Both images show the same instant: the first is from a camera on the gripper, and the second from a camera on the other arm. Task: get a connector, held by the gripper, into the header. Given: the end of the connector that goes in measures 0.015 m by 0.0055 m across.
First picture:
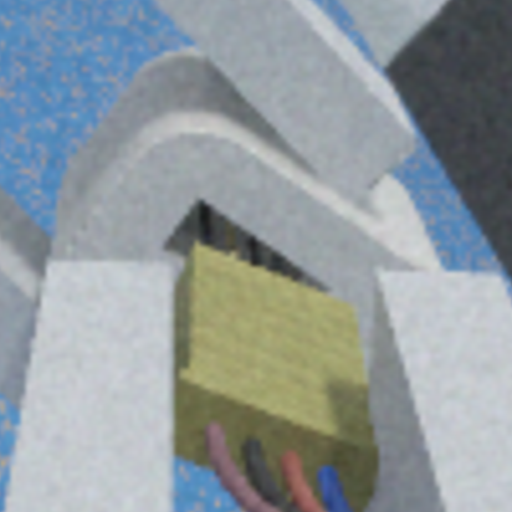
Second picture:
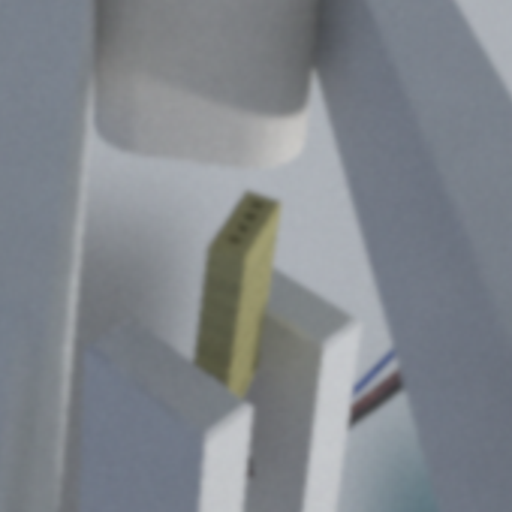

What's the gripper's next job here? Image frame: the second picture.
Tilt the connector's tail end 4° to the right, pivoting on its tip. Roll it 13° clockwise, as seen from its tail end. Move the connector 2.5 mm to the left and 1.5 mm away from the viewer. Then push it straight in.
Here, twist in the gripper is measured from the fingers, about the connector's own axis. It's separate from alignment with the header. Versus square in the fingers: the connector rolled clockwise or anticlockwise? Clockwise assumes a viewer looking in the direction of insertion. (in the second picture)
clockwise
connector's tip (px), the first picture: [262, 300]
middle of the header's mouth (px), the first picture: [246, 269]
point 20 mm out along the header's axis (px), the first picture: [258, 343]
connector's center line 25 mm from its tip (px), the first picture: [269, 426]
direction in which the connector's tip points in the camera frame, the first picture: [0.01, -0.36, 0.93]
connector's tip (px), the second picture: [246, 222]
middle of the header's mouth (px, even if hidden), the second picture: [234, 106]
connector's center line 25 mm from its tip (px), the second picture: [226, 365]
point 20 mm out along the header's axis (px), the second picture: [227, 231]
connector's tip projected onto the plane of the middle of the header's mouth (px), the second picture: [252, 113]
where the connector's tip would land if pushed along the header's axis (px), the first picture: [251, 240]
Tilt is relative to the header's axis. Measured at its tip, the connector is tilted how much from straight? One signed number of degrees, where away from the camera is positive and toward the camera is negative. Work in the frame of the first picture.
-2°
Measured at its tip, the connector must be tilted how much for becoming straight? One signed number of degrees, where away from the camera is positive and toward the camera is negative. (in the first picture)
+2°
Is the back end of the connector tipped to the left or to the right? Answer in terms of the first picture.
left
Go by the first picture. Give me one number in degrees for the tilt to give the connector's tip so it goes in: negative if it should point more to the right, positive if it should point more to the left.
+3°
